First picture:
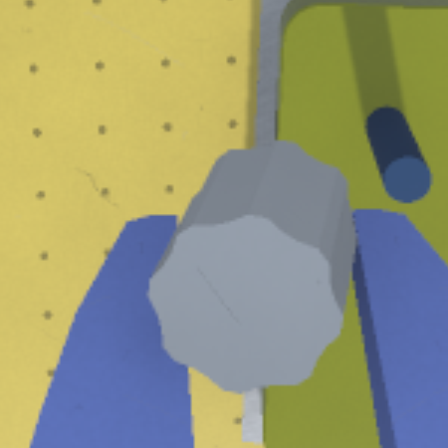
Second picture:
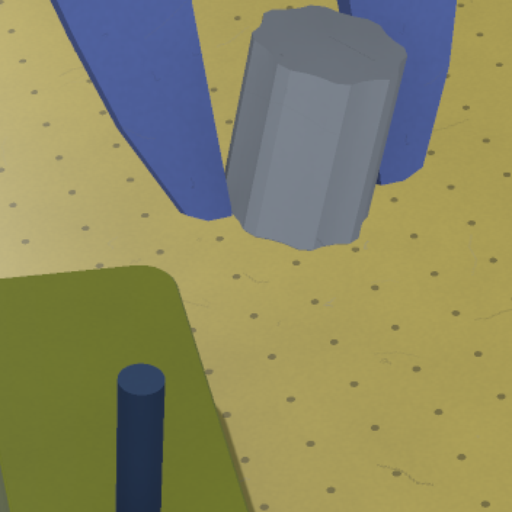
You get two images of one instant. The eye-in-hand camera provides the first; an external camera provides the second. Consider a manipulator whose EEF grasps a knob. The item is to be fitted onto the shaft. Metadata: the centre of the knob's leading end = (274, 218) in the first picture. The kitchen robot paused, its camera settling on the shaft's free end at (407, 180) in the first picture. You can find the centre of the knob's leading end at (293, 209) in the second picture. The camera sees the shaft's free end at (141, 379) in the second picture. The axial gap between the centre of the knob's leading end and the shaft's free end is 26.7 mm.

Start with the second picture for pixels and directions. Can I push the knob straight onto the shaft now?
Not yet. Swing the knob's rear end 6.9° to the left and 5.1° nearer to the camera, pivoting on its leading end. Shift the knob 17 mm to the left and 1 mm nearer to the camera. Then guide it straight on.
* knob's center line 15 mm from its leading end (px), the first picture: (254, 276)
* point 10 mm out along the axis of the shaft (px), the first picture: (417, 204)
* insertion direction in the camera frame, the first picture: [0.09, -0.26, 0.96]
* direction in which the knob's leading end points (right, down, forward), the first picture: [0.23, -0.31, 0.92]
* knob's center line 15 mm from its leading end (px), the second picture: (318, 97)
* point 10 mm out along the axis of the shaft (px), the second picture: (142, 317)
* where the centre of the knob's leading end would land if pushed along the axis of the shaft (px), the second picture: (280, 380)
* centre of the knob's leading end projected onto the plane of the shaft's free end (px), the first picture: (270, 150)
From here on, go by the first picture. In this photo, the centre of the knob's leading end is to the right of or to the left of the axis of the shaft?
left
